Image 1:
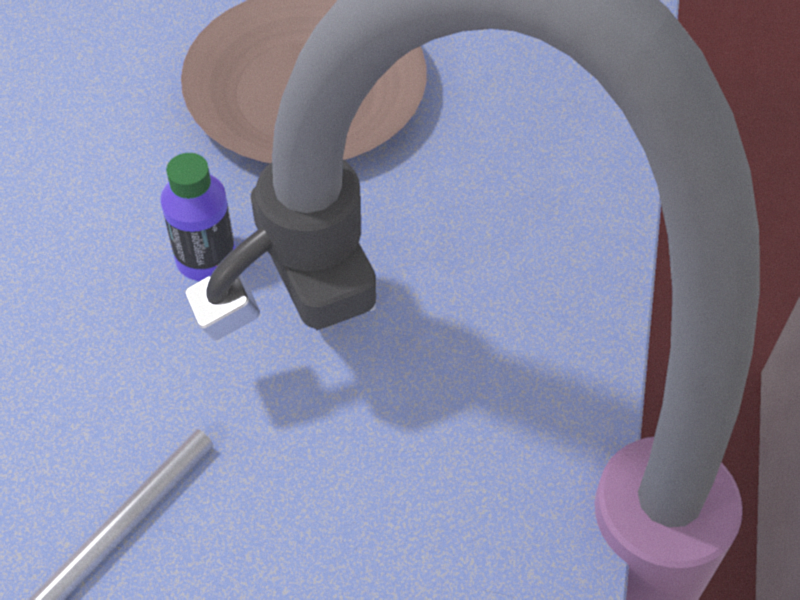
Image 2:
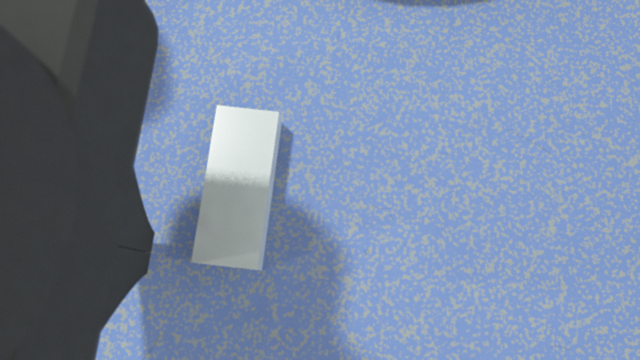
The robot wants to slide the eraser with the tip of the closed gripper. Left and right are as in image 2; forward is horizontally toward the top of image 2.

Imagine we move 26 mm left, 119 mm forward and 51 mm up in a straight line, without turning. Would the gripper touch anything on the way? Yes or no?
Yes
